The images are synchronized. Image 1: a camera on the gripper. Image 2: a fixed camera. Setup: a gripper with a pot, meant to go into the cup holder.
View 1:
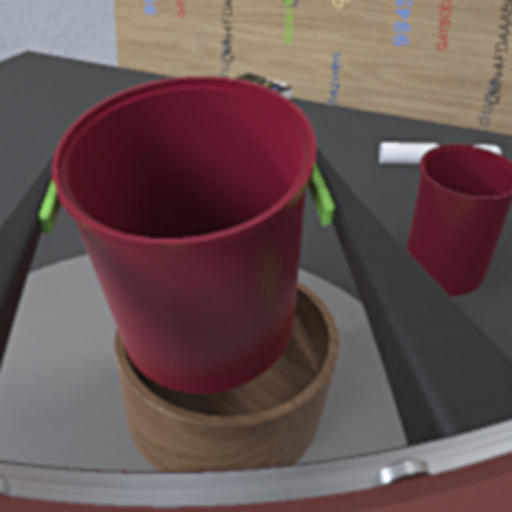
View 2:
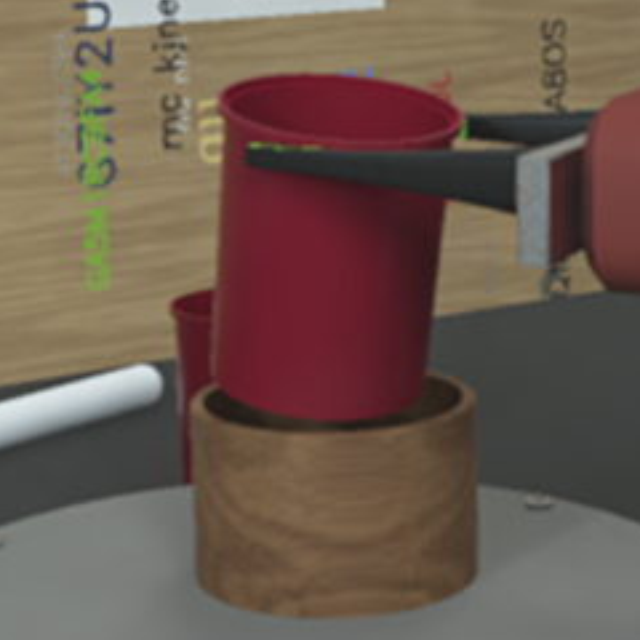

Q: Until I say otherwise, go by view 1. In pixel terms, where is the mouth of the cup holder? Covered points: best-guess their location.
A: (227, 333)

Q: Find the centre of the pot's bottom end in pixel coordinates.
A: (206, 318)

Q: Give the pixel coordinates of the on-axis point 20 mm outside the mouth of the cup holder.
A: (229, 280)

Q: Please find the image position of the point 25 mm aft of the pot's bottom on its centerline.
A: (198, 259)

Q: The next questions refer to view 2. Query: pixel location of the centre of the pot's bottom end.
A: (317, 375)

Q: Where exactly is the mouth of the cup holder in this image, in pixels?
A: (332, 397)

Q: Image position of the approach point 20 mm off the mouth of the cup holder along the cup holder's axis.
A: (330, 305)

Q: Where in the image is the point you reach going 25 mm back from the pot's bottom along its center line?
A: (327, 264)

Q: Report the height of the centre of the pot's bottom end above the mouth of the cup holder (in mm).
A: 6.1

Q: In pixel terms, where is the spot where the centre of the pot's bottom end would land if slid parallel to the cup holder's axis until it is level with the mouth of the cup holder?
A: (318, 403)

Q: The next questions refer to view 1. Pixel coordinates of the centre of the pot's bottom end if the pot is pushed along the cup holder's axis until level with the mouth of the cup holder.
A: (206, 332)

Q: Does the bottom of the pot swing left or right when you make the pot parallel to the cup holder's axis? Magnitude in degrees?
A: 4 deg left

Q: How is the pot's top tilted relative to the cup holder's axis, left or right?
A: Left

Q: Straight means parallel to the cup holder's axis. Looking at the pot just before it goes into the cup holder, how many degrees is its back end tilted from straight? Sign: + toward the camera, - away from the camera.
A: +10°

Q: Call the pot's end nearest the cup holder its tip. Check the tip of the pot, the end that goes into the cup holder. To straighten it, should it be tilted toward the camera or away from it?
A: Toward the camera

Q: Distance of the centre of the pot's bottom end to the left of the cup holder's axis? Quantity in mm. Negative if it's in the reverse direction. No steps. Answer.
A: 5.6

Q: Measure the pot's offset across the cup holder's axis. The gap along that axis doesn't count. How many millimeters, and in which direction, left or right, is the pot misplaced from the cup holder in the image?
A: 5.6 mm, left
